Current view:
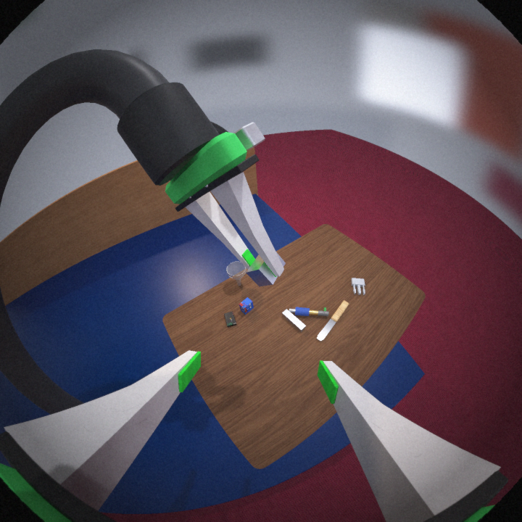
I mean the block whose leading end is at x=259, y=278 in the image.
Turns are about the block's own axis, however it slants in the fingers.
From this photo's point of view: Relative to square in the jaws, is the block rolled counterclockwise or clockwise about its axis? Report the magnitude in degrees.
counterclockwise, 9 degrees
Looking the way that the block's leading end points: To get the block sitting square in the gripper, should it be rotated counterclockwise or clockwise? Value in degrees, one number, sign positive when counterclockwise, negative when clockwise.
+9
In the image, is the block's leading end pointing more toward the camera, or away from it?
toward
